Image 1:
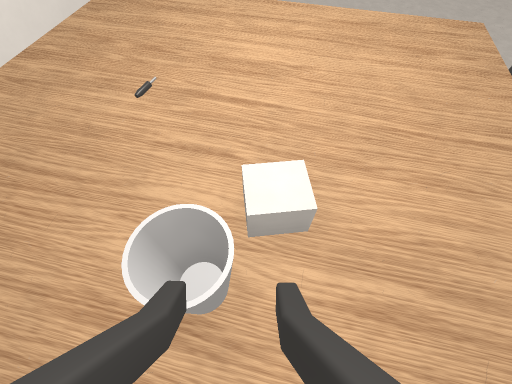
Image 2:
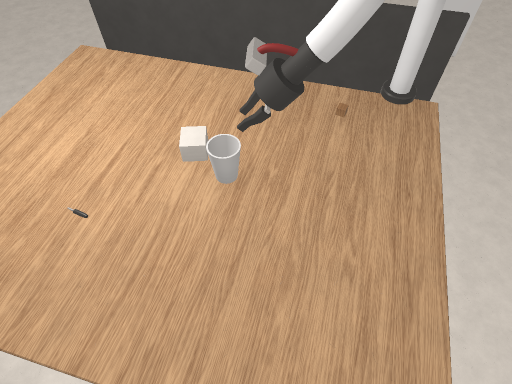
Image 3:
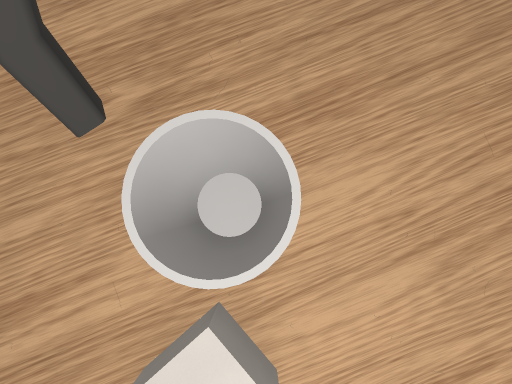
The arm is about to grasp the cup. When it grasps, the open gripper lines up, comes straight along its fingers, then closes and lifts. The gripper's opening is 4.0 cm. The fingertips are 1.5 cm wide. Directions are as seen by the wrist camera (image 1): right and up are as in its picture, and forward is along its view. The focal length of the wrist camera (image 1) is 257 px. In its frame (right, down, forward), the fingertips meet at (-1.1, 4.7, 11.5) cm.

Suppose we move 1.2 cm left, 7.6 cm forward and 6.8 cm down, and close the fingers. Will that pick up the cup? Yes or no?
No
